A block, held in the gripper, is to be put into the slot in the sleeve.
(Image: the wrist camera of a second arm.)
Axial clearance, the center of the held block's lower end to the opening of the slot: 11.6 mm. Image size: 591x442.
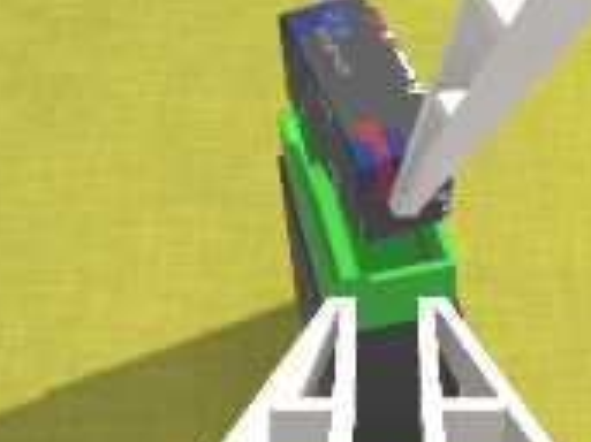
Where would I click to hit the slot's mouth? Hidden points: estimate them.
(362, 183)
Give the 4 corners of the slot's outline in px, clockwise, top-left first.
(296, 118), (382, 101), (434, 254), (341, 273)
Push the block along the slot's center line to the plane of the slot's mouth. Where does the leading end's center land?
(368, 197)
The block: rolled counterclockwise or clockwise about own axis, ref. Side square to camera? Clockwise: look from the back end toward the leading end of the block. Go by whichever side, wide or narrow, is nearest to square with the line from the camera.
counterclockwise
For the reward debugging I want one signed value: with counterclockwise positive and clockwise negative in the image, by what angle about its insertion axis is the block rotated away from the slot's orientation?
7°
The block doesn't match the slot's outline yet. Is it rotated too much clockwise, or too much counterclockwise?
It's rotated too much counterclockwise.
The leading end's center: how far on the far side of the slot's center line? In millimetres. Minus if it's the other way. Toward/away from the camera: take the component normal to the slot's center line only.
-4
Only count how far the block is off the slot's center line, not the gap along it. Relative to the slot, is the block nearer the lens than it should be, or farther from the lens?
Nearer
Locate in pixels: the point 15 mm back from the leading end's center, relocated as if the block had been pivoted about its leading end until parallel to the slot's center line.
(362, 99)
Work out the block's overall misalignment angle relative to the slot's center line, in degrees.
0
